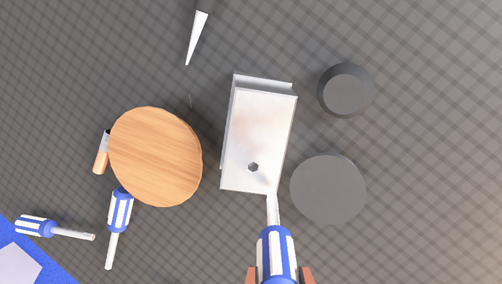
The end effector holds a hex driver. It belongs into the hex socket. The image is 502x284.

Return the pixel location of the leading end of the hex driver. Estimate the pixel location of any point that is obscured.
(271, 192)

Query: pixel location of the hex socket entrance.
(253, 167)

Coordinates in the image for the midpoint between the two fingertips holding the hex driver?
(277, 281)

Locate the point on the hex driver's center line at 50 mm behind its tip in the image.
(274, 236)

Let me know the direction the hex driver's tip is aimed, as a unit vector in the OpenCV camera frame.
[0.02, -0.34, 0.94]

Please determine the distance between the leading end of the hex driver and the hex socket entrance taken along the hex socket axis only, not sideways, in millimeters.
5.9 mm

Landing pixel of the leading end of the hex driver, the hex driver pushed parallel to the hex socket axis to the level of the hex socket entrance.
(270, 188)

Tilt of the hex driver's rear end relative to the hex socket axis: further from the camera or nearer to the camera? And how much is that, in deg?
nearer, 2°

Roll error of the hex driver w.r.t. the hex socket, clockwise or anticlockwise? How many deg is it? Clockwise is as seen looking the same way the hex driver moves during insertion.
anticlockwise, 9°

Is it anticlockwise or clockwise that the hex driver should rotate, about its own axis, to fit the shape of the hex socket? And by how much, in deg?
clockwise, 9°

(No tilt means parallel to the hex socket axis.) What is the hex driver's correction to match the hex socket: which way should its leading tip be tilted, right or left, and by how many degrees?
Left, 3 degrees

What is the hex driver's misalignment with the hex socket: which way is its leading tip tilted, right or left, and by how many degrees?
Right, 3 degrees

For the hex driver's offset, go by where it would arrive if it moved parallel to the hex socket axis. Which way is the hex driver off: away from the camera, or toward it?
away

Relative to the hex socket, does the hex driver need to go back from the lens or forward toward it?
Forward toward the lens, 17.3 mm.
